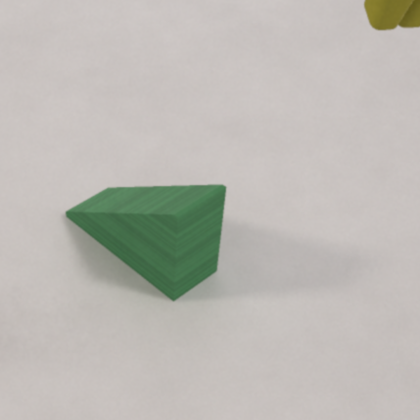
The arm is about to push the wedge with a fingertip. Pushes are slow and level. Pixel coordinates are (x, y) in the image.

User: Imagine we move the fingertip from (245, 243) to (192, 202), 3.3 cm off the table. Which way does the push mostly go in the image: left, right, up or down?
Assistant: left

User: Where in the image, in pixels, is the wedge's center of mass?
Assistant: (154, 228)

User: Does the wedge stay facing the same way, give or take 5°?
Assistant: No
